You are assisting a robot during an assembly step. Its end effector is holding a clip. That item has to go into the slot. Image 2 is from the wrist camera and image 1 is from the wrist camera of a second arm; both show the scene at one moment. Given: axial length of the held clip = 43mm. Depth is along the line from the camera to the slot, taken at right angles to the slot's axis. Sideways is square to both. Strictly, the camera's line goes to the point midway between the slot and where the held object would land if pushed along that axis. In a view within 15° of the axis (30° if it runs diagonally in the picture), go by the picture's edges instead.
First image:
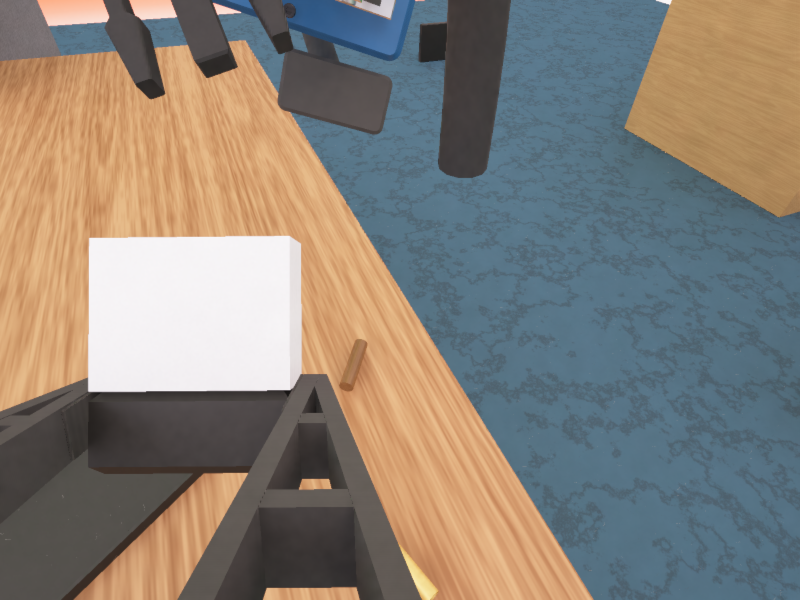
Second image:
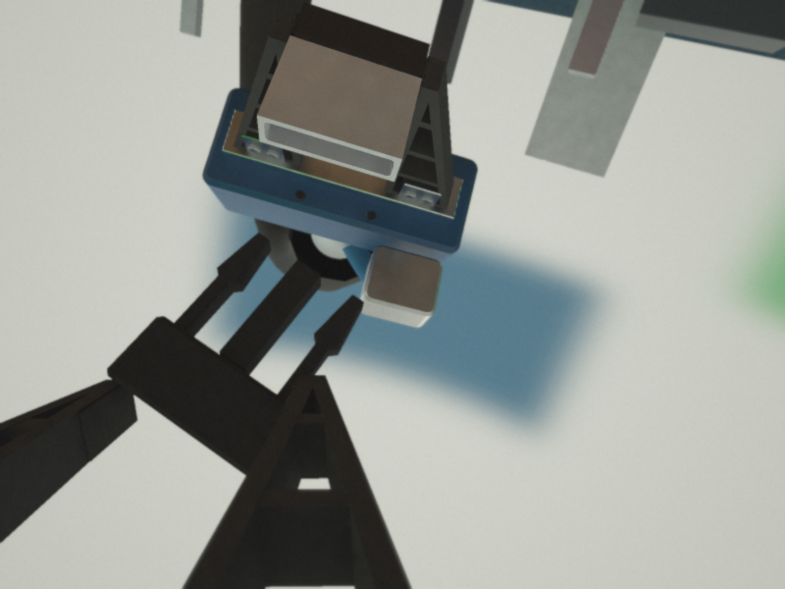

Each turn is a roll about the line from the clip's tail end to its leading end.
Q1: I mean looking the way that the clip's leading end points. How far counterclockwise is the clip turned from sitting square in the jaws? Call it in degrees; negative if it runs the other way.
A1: -12
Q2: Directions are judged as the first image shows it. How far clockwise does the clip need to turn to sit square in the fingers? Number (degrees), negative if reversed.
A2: 12
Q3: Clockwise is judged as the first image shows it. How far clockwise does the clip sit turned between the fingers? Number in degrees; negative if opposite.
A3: -12
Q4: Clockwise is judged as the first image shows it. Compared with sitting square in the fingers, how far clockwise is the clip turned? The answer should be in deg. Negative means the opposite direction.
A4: -12
